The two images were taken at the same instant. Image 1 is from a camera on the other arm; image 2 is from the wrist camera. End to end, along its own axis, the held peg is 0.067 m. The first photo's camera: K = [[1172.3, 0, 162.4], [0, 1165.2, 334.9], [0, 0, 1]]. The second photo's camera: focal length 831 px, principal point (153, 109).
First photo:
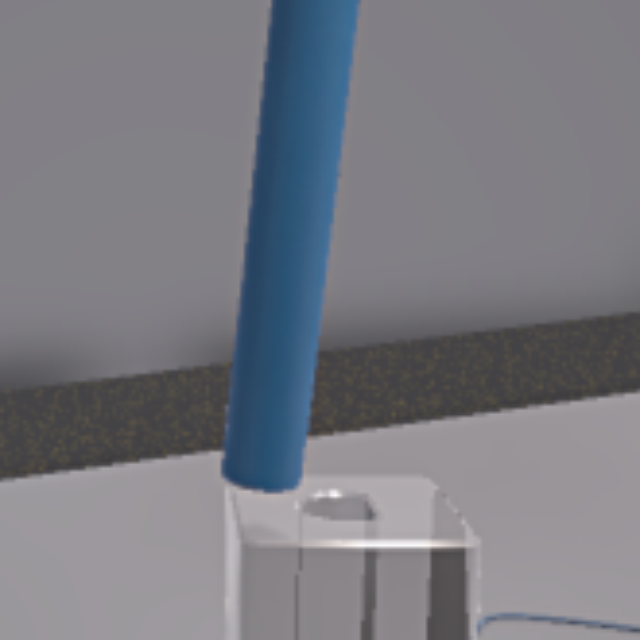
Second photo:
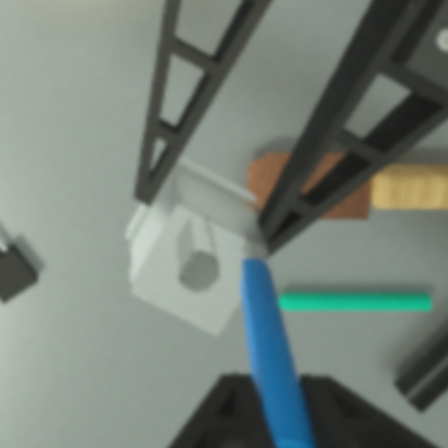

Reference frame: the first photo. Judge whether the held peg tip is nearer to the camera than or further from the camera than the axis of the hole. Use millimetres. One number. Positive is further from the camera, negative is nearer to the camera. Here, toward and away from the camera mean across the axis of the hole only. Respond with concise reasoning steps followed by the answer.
The first photo: leading end at (261, 480), hole at (344, 505)
The second photo: leading end at (252, 275), hole at (199, 271)
Let g be the gap along the axis, d the offset away from the first photo's camera, and s the offset to the right in the first photo
s ≈ -7.5 mm
In the first photo it looks 1.8 mm out along the axis: 0.96 g + 0.29 d + 0.01 s = 1.8
In the second photo it looks 9.9 mm across the axis (right is positive): -0.69 d - 0.72 s = 9.9
Solving: g = 3.9 mm, d = -6.5 mm
Answer: -6.5
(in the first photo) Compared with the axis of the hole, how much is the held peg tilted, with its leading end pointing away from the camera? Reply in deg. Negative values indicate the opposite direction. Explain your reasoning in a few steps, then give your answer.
If it were straight, the held peg would be seen about 74° from end-on
It's seen about 72° from end-on
Its rear end leans 74 - 72 = 2° nearer to the camera, so its leading end points further from the camera
Answer: 2
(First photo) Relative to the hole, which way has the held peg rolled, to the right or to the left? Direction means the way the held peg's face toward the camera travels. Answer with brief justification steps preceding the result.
Across its leading end, its midline runs from (233, 482) to (288, 478)
Matched to the hole, that would run from (229, 477) to (294, 483)
So it's rolled about 27° to the right
Answer: right
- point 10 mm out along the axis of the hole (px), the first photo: (348, 400)
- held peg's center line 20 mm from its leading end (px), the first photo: (287, 256)
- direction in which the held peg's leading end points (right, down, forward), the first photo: [-0.09, 0.98, 0.19]
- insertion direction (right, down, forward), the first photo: [-0.01, 0.99, 0.16]
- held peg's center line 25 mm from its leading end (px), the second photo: (261, 326)
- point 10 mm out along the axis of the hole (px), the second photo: (201, 293)
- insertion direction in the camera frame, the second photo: [0.00, -0.20, 0.98]
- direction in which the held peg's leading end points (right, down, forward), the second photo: [0.06, -0.13, 0.99]
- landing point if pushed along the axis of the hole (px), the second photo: (249, 267)
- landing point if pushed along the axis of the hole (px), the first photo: (260, 523)
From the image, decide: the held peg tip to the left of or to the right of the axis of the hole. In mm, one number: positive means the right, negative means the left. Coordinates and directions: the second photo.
9.8
